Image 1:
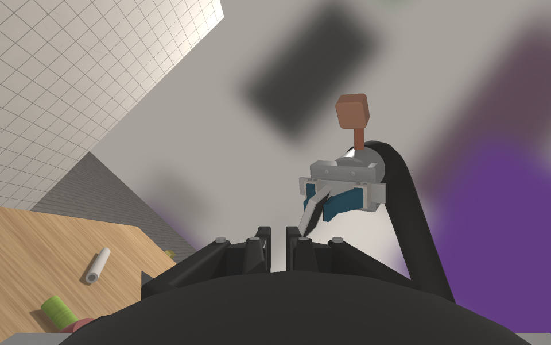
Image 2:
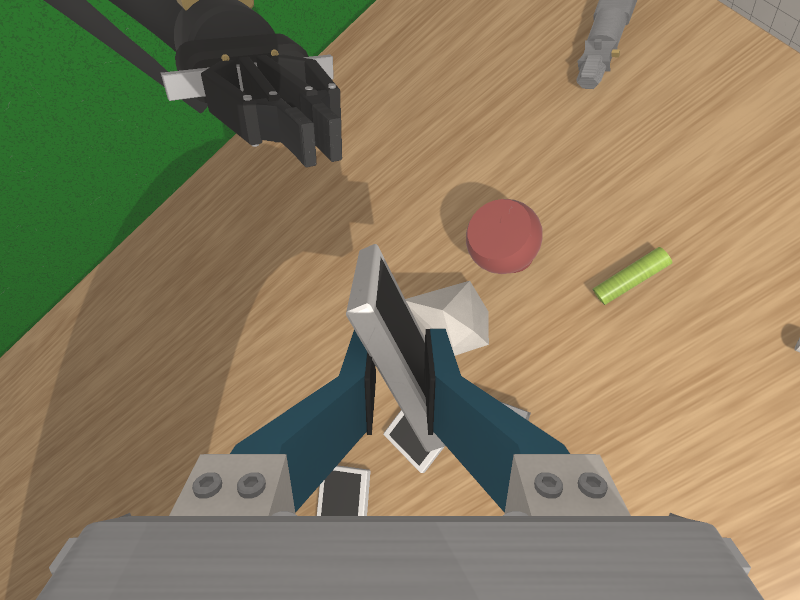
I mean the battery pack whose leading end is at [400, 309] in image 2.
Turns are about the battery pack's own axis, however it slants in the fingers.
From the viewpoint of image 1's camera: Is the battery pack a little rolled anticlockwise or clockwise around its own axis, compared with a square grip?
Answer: clockwise

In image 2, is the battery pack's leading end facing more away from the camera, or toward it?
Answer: away

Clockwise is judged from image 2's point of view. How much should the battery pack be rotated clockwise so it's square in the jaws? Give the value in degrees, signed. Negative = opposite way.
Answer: 25
